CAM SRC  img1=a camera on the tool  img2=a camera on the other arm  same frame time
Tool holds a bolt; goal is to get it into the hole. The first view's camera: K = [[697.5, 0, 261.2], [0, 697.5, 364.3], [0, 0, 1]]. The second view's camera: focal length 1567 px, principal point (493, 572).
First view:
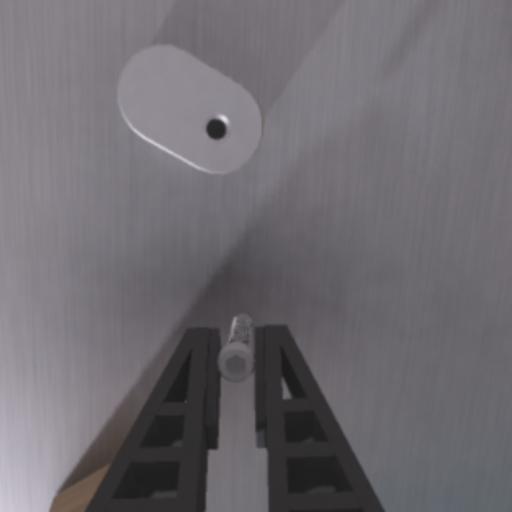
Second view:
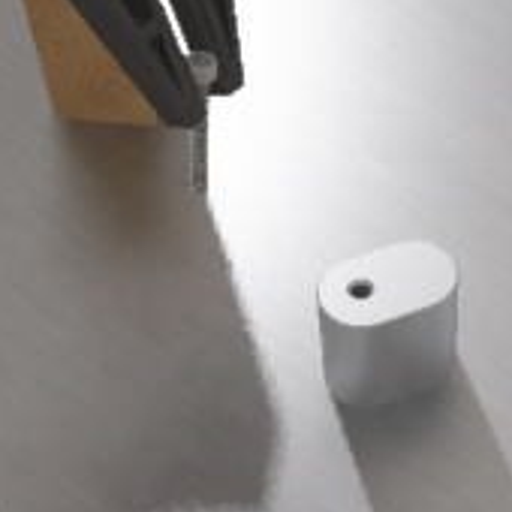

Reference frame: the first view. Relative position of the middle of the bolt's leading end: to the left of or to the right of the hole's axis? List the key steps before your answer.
Leading end at (242, 322), hole at (216, 129)
Gap along the axis ≈ 8.3 mm
Pushed straight in, it lands at (238, 312)
Its miss has a component of 19.3 px to the right
Scale that way ≈ 4.75 px/mm
Offset = 19.3 / 4.75 = 4.1 mm
=> right
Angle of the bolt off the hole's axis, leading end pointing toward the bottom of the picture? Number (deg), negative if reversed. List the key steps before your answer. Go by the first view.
Leading end at (242, 322)
30 mm back along its center line: (236, 361)
If it were straight, that would be at (258, 369)
The difference has a component of 9.2 px toward the top of the picture
At about 5.67 px/mm, that's 9.2 / 5.67 = 1.6 mm
Its back end leans asin(1.6 / 30) = 3° that way, so its leading end points toward the bottom of the picture
=> 3
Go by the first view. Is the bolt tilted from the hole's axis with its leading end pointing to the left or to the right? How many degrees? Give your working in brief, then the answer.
Leading end at (242, 322)
30 mm back along its center line: (236, 361)
If it were straight, that would be at (258, 369)
The difference has a component of 21.9 px to the left
At about 5.96 px/mm, that's 21.9 / 5.96 = 3.7 mm
Its back end leans asin(3.7 / 30) = 7° that way, so its leading end points to the right
=> right, 7 degrees
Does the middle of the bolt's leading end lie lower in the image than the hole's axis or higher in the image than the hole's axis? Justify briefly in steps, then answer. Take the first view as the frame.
Leading end at (242, 322), hole at (216, 129)
Gap along the axis ≈ 8.3 mm
Pushed straight in, it lands at (238, 312)
Its miss has a component of 183.7 px toward the bottom of the picture
Scale that way ≈ 4.82 px/mm
Offset = 183.7 / 4.82 = 38.1 mm
=> lower
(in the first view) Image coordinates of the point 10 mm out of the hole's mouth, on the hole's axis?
(219, 129)
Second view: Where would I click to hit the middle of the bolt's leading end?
(200, 188)
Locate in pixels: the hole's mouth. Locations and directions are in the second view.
(360, 289)
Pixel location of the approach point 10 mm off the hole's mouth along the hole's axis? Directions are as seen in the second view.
(358, 256)
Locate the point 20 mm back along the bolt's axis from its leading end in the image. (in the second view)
(199, 111)
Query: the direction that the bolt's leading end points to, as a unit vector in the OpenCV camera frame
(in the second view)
[-0.15, 0.55, 0.82]
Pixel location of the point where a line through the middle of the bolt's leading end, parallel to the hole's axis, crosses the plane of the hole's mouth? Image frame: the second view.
(205, 216)
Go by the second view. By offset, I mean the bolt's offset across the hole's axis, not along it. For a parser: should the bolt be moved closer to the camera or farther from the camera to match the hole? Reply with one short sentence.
It should be moved closer to the camera.
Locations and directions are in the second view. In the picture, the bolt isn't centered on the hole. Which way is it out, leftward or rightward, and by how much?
Leftward, 30.2 mm
